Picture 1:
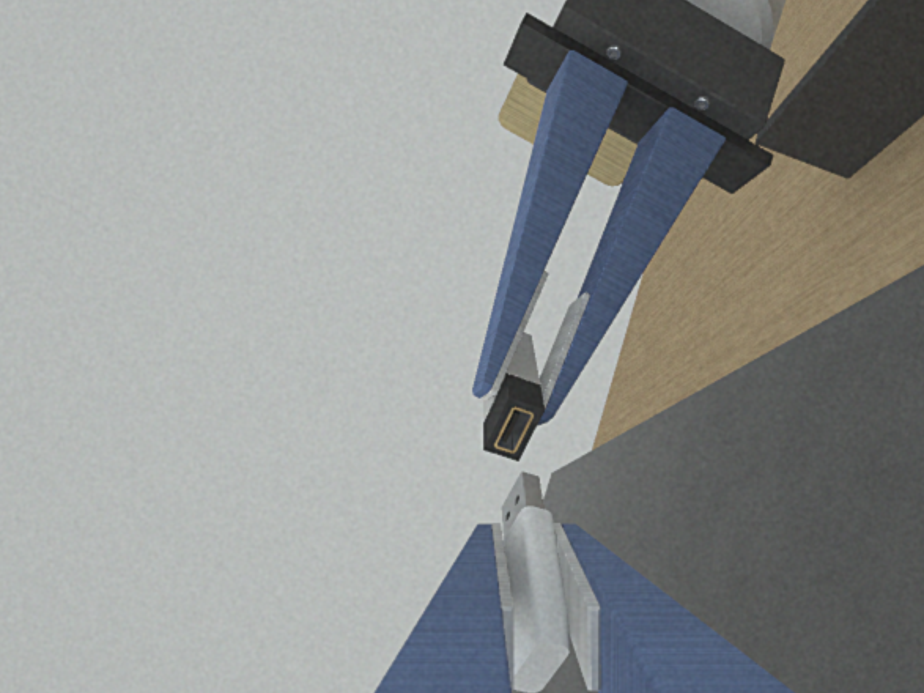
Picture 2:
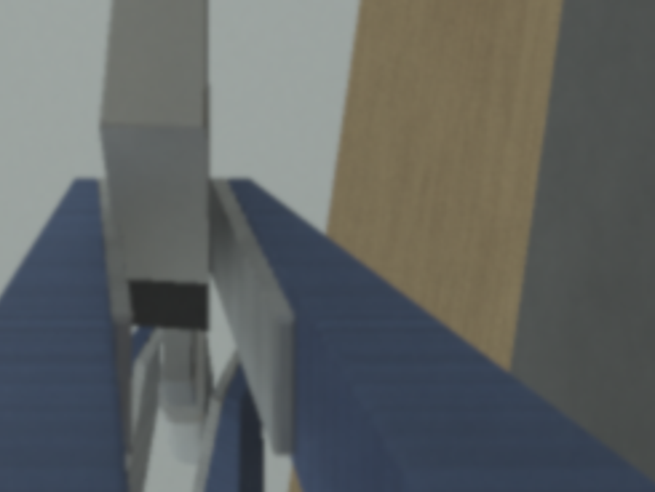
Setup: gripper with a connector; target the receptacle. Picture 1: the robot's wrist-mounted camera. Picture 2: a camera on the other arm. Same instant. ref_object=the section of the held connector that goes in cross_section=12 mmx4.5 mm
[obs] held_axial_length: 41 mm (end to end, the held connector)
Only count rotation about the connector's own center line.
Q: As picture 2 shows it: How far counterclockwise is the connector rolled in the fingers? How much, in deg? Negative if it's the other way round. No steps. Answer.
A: 21
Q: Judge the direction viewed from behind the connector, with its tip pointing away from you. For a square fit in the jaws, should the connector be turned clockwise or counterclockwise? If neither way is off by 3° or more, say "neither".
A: Counterclockwise
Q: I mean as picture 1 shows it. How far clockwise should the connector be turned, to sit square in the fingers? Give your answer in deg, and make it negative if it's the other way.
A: -21
